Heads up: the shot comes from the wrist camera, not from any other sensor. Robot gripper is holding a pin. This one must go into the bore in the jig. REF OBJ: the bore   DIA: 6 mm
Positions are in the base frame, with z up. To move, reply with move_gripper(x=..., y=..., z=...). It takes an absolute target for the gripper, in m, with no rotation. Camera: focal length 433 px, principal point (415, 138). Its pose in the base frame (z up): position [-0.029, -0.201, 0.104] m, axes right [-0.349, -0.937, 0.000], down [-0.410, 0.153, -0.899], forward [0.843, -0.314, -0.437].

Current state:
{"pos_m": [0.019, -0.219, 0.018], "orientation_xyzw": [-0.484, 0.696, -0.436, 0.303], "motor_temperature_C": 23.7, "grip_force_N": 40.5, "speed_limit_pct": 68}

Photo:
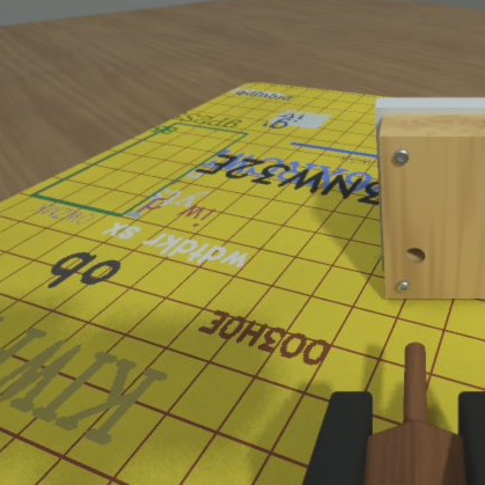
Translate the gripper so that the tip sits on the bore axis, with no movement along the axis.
move_gripper(x=0.019, y=-0.219, z=0.017)

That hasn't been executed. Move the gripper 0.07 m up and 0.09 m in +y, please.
move_gripper(x=0.019, y=-0.129, z=0.088)
